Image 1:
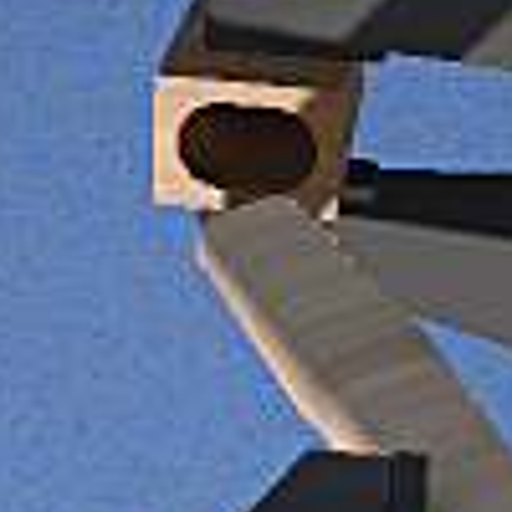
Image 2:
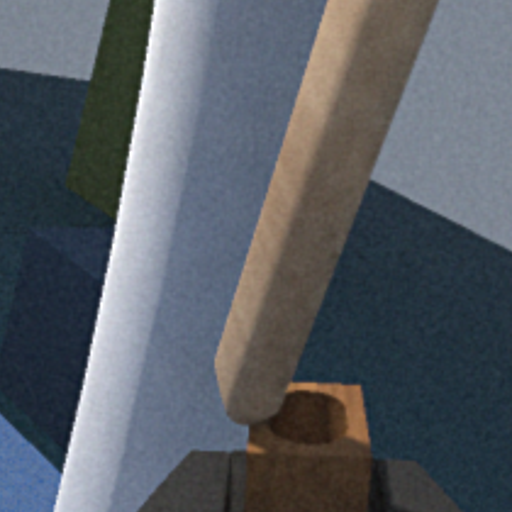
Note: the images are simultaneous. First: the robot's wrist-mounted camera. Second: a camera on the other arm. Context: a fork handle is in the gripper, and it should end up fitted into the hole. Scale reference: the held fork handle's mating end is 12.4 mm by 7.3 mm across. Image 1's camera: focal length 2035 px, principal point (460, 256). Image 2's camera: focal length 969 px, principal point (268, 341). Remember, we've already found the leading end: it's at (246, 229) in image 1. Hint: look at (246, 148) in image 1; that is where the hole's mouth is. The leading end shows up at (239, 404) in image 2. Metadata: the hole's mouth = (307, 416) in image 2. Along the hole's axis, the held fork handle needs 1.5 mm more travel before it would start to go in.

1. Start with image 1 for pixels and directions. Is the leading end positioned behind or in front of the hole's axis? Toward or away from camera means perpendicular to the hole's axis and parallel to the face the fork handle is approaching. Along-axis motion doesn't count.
behind

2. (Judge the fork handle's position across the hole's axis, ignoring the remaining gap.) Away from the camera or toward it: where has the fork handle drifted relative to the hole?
Away from it

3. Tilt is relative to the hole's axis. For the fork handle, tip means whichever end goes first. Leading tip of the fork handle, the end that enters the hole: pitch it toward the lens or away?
Toward the lens

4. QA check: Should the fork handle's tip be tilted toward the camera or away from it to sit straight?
The tip should be tilted 17° toward the camera.

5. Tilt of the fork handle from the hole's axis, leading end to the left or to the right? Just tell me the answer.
left

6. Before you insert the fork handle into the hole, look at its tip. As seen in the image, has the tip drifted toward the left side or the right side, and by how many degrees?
The left side, 13 degrees

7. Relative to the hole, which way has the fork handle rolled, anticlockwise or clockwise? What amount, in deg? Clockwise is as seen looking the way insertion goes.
anticlockwise, 20°

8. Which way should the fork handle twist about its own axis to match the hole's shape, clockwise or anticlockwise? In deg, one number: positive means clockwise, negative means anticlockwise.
20
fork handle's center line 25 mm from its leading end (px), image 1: (290, 282)
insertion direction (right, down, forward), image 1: [0.03, -0.43, 0.90]
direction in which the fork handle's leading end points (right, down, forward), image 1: [-0.27, -0.22, 0.94]
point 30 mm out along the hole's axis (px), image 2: (323, 185)
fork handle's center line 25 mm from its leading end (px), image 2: (294, 247)
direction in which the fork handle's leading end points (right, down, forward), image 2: [-0.26, 0.74, 0.62]
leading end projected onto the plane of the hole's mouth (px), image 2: (239, 414)
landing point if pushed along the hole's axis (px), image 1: (248, 223)

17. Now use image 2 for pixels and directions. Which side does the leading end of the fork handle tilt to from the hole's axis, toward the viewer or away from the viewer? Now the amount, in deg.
away, 17°
